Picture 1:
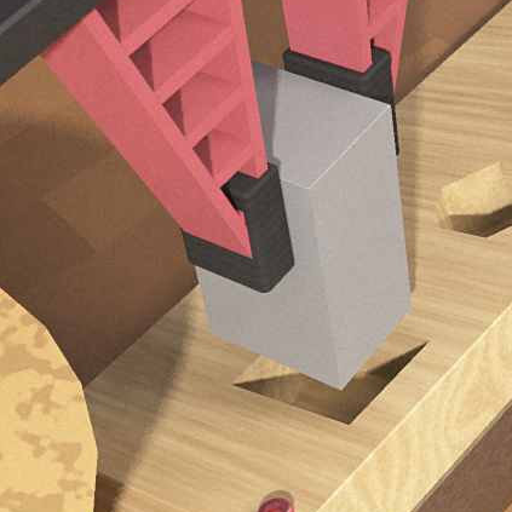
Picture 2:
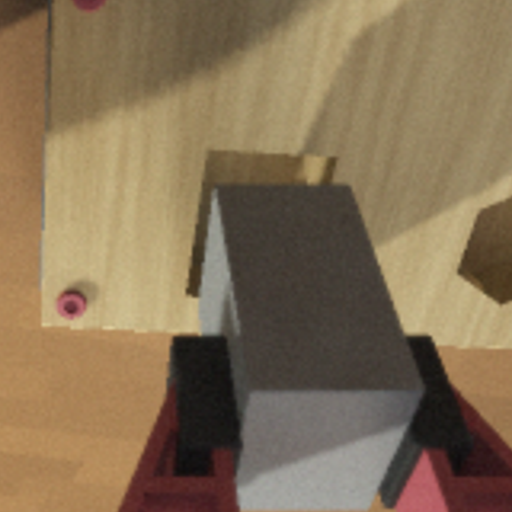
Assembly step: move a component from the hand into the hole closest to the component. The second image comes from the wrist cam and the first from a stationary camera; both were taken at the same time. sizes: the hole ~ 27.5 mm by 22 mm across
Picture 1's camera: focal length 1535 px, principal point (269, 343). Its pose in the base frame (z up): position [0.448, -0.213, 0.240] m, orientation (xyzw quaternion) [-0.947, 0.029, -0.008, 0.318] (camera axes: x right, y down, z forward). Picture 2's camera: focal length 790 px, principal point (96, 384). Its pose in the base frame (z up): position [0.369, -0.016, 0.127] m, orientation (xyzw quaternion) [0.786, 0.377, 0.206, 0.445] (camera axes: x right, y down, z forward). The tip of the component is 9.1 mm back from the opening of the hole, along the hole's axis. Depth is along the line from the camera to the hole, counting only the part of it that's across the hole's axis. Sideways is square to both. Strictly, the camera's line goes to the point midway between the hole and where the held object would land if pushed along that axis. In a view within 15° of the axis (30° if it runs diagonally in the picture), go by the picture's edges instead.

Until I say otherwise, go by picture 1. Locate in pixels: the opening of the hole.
(328, 362)

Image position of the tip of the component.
(311, 321)

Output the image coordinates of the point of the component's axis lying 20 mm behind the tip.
(295, 232)

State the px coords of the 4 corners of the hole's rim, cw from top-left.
(230, 384), (310, 307), (430, 340), (349, 425)

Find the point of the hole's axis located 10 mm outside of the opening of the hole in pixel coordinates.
(311, 317)

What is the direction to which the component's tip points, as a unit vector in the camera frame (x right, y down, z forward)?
[0.14, 0.68, 0.72]

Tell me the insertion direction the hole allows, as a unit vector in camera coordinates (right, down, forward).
[0.32, 0.76, 0.57]

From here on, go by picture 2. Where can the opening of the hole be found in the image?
(257, 230)

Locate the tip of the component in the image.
(267, 250)

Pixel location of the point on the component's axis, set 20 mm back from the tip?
(287, 336)

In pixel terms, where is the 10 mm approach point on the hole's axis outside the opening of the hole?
(268, 255)

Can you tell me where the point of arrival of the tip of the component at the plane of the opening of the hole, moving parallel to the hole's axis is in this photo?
(257, 228)

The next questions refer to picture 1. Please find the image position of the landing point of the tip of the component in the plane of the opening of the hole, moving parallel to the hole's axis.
(327, 362)

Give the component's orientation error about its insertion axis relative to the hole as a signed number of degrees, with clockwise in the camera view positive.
-4°

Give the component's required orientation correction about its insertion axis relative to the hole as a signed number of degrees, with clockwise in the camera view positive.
4°

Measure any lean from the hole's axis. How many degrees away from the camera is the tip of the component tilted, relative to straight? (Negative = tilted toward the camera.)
11°

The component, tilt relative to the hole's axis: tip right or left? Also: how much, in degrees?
8 deg left

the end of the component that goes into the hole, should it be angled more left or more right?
right

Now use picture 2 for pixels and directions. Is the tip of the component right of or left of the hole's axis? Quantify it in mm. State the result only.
0.2 mm right
